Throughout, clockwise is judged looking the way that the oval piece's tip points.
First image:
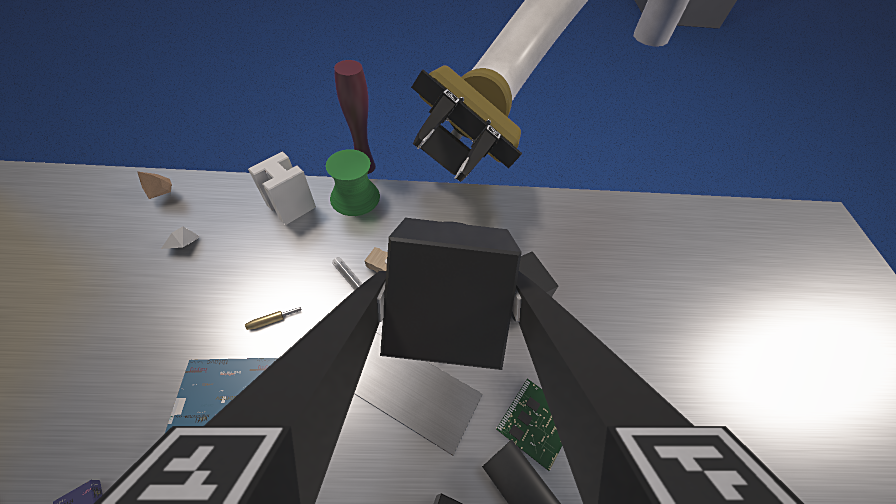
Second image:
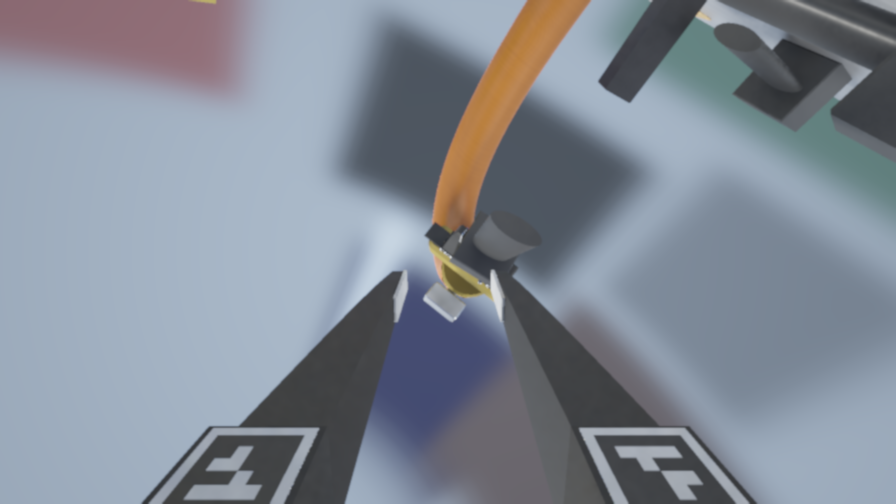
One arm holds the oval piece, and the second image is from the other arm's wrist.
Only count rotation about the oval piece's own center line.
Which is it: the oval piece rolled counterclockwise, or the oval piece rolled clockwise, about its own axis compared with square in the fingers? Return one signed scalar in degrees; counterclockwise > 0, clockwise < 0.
-6
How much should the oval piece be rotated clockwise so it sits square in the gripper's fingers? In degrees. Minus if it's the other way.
-6
